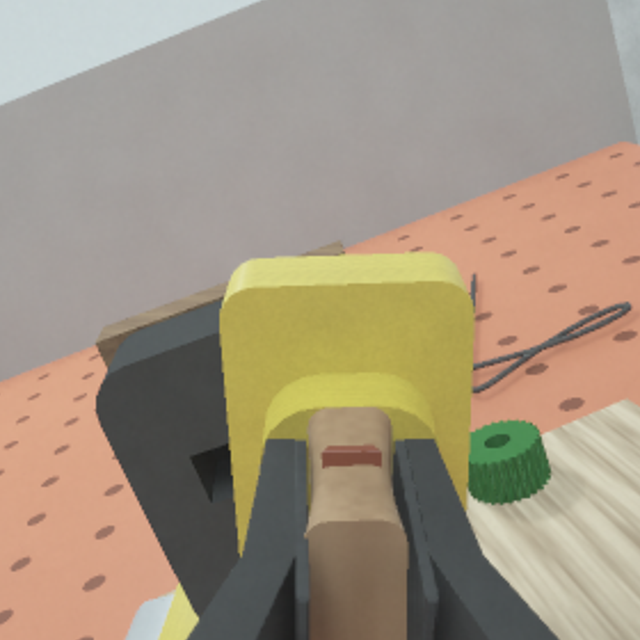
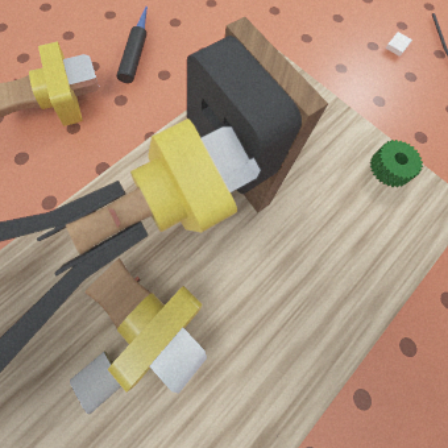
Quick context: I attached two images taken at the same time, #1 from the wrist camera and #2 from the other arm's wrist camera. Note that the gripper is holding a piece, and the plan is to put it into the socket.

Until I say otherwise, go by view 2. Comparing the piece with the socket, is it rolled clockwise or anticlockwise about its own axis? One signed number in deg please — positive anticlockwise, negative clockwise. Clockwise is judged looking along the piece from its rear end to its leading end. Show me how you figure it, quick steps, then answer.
Across its leading end, its midline runs from (228, 129) to (252, 173)
Matched to the socket, that would run from (227, 132) to (254, 171)
So it's rolled about 18° clockwise
Final answer: -18
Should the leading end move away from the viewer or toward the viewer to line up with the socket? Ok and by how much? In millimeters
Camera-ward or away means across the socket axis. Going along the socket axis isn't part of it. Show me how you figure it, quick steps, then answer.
View 2: leading end at (240, 151), socket at (216, 122)
View 1: leading end at (345, 364), socket at (257, 461)
Let g be the gap along the axis, d the offset away from view 2's camera, and s the offset downward in view 2
s ≈ 17.8 mm
In view 2 it looks -3.3 mm out along the axis: 0.94 g + 0.34 d - 0.02 s = -3.3
In view 1 it looks -20.2 mm out along the axis: 0.46 g + 0.89 d - 0.03 s = -20.2
Solving: g = 6.0 mm, d = -25.2 mm
Final answer: Away, 25.2 mm
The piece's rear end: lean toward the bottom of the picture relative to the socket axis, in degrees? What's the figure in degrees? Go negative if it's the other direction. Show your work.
Leading end at (240, 151)
50 mm back along its center line: (139, 205)
If it were straight, that would be at (142, 211)
The difference has a component of 6.2 px toward the top of the picture
At about 2.44 px/mm, that's 6.2 / 2.44 = 2.5 mm
Its rear end leans asin(2.5 / 50) = 3° that way, so its leading end points toward the bottom of the picture
Final answer: -3
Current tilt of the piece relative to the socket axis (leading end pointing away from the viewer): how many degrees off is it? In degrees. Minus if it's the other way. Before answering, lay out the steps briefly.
If it were straight, the piece would be seen about 69° from end-on
It's seen about 72° from end-on
Its rear end leans 72 - 69 = 3° away from the viewer, so its leading end points toward the viewer
Final answer: -3
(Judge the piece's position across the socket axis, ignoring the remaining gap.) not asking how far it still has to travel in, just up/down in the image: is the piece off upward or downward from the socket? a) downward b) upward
a
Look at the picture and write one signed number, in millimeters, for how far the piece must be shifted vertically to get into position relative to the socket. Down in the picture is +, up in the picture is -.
-17.8 mm
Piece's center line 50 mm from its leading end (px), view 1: (351, 497)
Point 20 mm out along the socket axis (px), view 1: (255, 507)
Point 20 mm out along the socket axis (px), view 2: (183, 141)
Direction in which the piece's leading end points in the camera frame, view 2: [0.87, -0.44, 0.25]
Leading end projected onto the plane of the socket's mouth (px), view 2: (250, 145)
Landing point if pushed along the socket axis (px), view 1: (343, 354)
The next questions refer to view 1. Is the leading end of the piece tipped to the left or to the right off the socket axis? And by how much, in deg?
Right, 3°
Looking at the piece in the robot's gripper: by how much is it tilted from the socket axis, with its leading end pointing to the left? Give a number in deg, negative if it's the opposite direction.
-3
